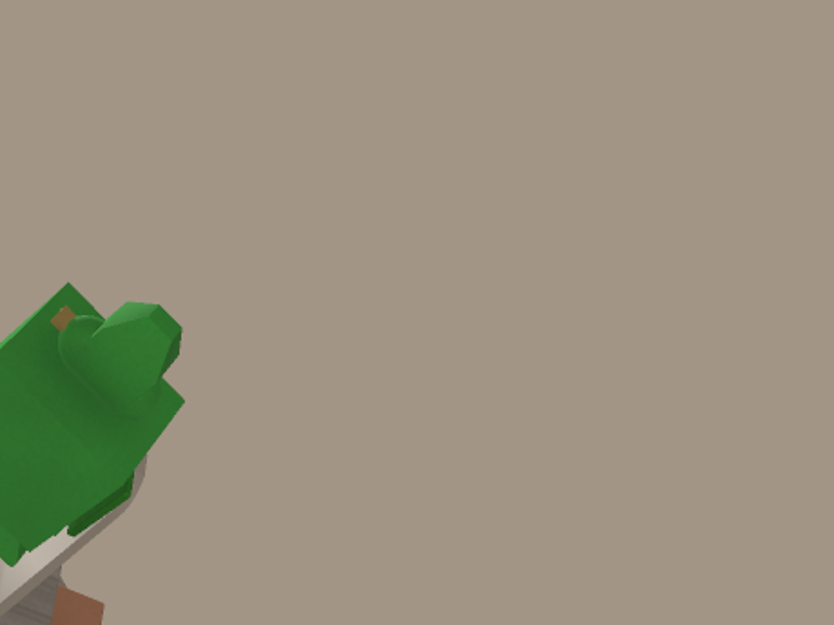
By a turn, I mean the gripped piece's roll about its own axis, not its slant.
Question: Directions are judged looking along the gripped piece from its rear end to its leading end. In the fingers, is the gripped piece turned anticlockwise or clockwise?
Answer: Anticlockwise
